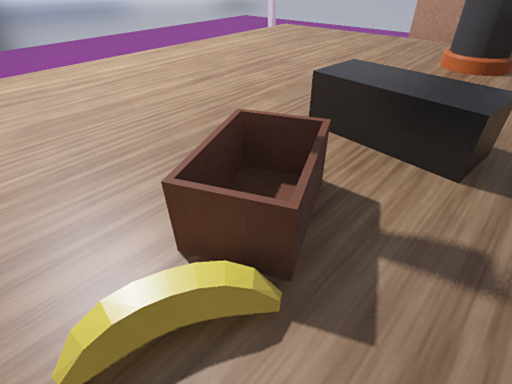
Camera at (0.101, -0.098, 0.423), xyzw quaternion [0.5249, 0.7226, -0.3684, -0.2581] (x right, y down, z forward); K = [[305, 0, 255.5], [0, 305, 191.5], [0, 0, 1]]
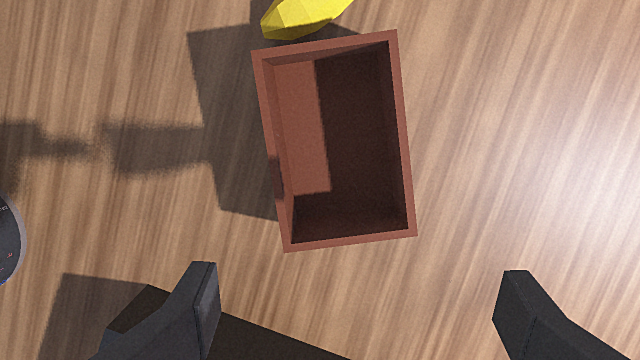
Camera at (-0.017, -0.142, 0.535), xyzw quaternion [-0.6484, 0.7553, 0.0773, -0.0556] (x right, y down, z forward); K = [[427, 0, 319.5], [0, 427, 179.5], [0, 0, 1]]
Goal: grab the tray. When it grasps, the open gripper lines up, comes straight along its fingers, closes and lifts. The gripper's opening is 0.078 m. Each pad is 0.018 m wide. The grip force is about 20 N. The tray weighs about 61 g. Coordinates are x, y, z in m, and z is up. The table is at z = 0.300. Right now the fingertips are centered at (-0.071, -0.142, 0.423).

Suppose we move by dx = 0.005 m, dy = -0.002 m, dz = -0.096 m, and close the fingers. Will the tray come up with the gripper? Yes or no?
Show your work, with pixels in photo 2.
Open fingertips: (268, 192) and (424, 196)
Their height above the table: 0.027 m
Way in: clear.
The fingers overlap it by 0.022 m from their tips.
Width at the pads: 0.066 m
Once gripped, the pads press on it about 10° from head-on.
Weight: about 61 g
Center of mass: (336, 140)
The pads can hold that.
Answer: Yes
